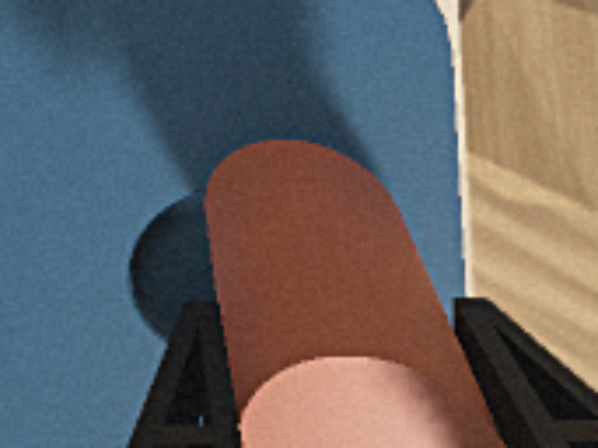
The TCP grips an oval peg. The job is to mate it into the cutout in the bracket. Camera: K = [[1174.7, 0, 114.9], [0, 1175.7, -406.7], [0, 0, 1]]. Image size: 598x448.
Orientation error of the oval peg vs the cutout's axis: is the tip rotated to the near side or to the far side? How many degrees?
7° to the near side
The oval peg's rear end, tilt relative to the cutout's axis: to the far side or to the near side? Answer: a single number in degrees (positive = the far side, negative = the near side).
+7
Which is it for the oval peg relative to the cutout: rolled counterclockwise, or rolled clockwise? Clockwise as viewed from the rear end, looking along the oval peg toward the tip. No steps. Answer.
clockwise
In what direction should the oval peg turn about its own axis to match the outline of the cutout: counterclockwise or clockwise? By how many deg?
24° counterclockwise
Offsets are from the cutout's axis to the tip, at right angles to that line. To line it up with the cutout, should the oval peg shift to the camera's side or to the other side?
the other side
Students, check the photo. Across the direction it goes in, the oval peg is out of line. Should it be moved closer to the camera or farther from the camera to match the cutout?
Farther
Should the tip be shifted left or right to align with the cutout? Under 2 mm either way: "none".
left
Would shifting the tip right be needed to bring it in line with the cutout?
no
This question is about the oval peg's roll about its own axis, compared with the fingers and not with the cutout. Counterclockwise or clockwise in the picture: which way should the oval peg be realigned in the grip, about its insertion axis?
counterclockwise
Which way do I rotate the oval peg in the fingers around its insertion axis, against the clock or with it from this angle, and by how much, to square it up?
Against the clock, 24°
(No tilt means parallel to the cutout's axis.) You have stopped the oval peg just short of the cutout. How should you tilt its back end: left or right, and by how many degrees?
Right, 3°
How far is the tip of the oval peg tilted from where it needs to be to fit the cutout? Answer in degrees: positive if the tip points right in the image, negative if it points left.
+3°
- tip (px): [305, 221]
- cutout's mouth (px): [237, 273]
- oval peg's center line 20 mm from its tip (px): [337, 331]
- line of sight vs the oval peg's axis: 29°
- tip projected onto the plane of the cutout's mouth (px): [302, 215]
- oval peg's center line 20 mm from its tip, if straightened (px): [338, 303]
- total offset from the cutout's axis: 10 mm
